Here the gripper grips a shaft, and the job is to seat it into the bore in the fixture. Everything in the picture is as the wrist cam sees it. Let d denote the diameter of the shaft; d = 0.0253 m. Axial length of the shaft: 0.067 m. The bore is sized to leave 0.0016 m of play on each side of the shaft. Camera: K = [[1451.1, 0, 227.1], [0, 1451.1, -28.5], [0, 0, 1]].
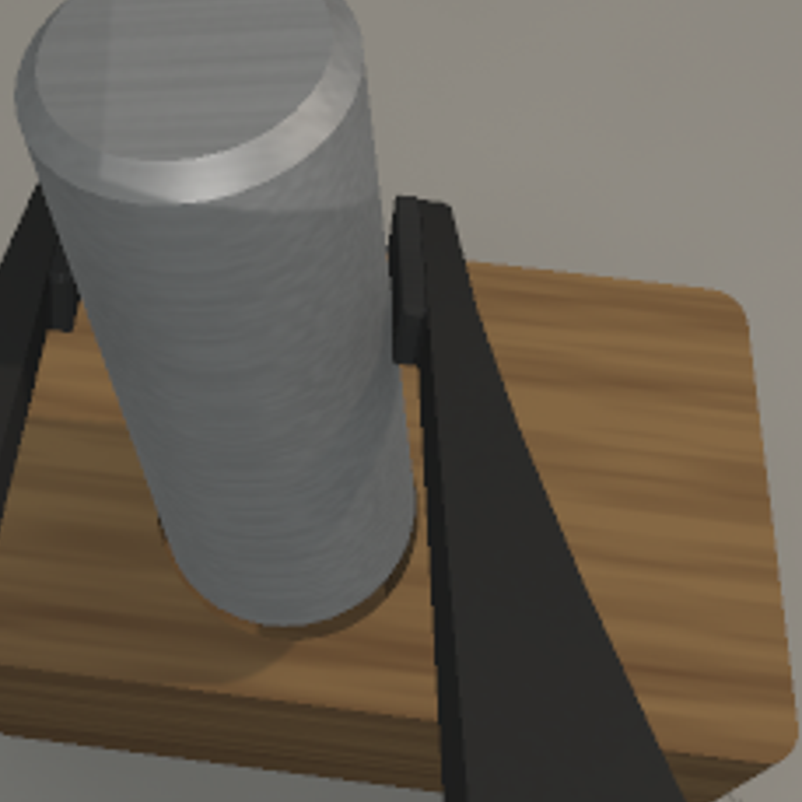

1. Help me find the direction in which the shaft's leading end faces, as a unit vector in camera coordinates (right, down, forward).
[0.14, 0.73, 0.66]
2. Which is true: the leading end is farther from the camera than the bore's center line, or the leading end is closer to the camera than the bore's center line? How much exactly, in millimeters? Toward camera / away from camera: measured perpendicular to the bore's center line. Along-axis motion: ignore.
4.1 mm closer
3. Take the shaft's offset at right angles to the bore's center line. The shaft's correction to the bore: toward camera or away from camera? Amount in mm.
Away from camera, 4.1 mm.
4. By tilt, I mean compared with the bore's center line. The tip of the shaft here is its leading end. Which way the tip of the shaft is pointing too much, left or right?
It points too much to the right.
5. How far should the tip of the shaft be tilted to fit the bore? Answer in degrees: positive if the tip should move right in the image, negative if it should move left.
-12°
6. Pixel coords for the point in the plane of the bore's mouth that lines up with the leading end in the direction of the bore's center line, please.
(284, 538)
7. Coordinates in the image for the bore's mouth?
(287, 500)
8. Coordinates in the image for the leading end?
(290, 509)
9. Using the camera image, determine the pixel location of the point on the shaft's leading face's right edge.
(395, 524)
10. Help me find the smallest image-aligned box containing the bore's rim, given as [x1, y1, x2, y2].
[156, 375, 418, 640]
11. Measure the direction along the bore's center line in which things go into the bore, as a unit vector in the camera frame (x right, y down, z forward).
[-0.04, 0.63, 0.78]
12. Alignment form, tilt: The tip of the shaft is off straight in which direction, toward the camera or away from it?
The tip is off straight by 7° toward the camera.
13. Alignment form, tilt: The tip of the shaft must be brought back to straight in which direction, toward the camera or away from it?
The tip must be brought back 7° away from the camera.
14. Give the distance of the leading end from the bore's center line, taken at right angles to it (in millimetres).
4.1
